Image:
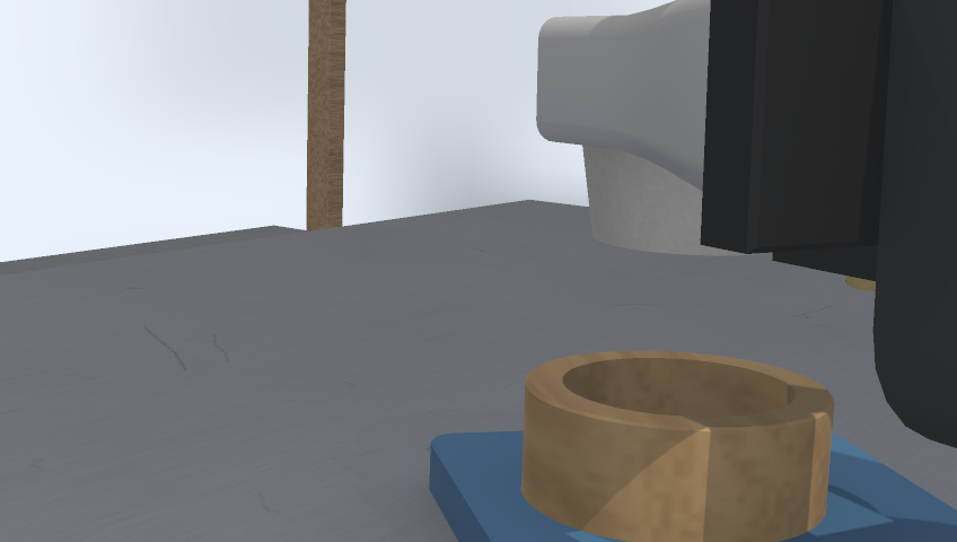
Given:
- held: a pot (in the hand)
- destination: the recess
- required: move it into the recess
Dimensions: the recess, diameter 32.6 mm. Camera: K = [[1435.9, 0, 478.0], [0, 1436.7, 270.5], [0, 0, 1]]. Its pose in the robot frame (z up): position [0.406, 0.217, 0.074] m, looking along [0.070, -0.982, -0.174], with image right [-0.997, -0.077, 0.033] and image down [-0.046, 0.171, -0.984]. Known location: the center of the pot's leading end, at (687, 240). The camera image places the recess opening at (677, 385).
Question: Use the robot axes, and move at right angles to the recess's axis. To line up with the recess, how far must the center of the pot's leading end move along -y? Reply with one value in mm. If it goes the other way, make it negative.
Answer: 0.1
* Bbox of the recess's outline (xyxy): [563, 357, 795, 417]

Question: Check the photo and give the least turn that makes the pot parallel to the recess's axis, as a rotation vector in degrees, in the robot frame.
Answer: [0, 0, 0]
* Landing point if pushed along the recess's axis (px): (678, 385)

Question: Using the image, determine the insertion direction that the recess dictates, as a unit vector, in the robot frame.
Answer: [0.00, 0.00, -1.00]
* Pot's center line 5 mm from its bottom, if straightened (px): (689, 204)
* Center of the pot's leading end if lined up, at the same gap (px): (686, 239)
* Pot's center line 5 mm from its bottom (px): (689, 204)
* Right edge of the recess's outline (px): (795, 393)
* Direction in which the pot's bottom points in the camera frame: [-0.03, 0.98, 0.17]

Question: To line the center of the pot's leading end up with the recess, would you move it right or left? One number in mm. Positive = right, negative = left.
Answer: -0.1

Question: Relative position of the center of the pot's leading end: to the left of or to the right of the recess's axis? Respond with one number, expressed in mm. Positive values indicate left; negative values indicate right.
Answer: -0.1
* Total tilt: 0°
